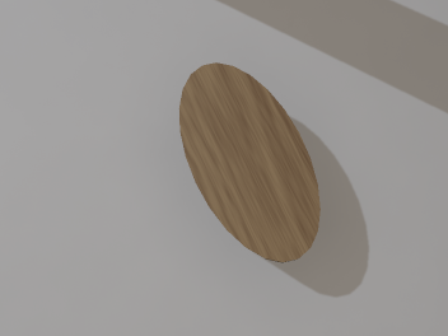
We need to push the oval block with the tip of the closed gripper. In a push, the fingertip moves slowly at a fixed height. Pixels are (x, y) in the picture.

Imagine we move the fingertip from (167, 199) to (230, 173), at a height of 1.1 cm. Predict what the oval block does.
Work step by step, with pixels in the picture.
In the picture, it goes mostly right.
The center of mass is at (249, 164).
The push's line passes through the center of mass.
Pushing right, through the center of mass, slides it with almost no turn.
Answer: It slides along with almost no turn.
